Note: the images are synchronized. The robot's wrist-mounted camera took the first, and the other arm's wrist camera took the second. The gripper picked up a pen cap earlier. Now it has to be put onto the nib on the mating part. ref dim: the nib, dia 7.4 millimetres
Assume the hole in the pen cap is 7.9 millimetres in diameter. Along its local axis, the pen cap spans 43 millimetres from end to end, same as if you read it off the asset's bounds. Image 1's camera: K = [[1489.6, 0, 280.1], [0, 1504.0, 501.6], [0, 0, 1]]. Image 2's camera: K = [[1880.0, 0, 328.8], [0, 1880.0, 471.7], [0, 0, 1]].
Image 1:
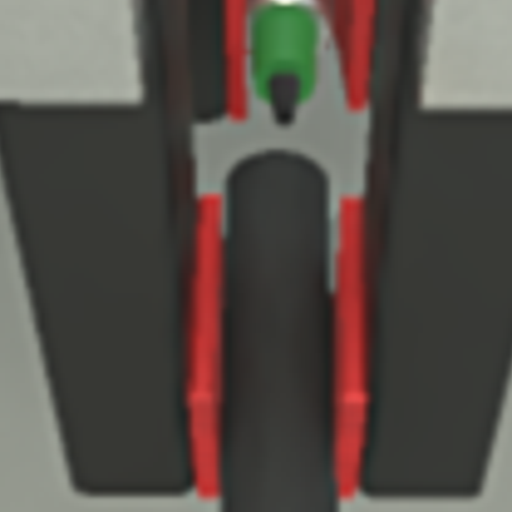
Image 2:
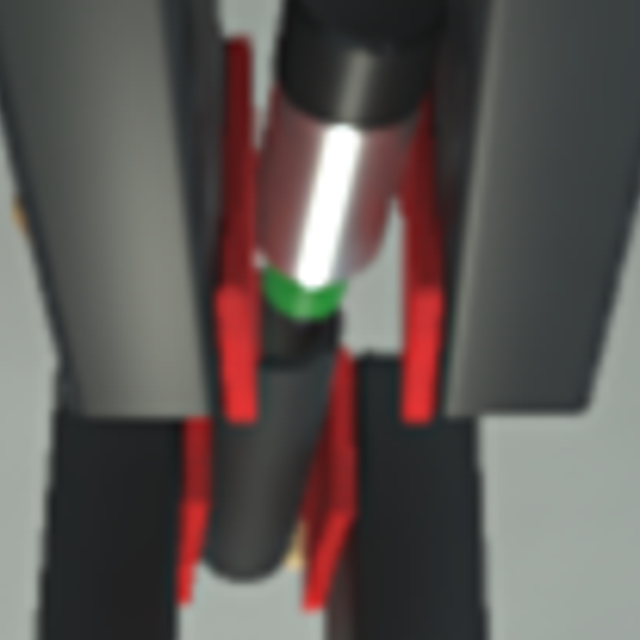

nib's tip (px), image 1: (284, 118)
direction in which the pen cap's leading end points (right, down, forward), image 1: [-0.01, -0.87, 0.49]
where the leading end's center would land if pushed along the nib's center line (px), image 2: (290, 279)
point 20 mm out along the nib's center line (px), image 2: (271, 433)

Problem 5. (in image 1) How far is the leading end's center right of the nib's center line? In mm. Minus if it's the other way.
-0.6
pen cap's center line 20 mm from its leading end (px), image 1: (278, 344)
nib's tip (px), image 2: (297, 315)
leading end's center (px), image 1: (277, 184)
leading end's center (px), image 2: (282, 316)
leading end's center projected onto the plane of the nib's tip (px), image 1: (277, 142)
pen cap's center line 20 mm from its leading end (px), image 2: (262, 430)
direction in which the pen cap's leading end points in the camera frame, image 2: [0.12, -0.47, -0.88]

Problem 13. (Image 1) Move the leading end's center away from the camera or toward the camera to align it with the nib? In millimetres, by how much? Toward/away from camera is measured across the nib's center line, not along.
3.5 mm toward
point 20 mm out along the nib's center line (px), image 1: (282, 274)
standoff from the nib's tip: 5.7 mm

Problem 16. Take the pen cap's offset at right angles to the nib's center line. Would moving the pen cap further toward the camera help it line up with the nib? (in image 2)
Yes

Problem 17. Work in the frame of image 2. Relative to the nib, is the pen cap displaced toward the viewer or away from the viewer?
Away from the viewer

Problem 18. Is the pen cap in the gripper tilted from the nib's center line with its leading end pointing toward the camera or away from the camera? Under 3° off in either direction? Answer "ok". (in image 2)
ok
